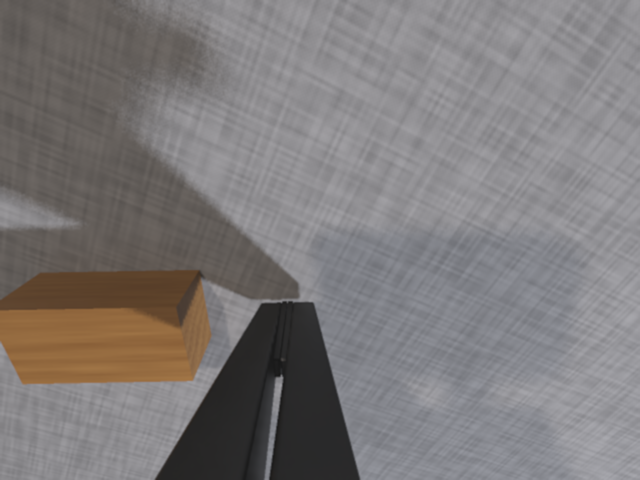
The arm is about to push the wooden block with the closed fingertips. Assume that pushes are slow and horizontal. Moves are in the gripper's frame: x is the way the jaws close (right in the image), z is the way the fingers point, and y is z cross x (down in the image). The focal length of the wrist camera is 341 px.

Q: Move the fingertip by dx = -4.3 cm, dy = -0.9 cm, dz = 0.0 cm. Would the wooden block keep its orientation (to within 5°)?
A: No

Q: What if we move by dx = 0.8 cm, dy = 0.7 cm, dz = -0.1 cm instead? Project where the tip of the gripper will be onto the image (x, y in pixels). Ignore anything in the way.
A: [315, 326]

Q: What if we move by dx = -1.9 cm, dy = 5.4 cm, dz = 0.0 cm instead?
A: [244, 426]
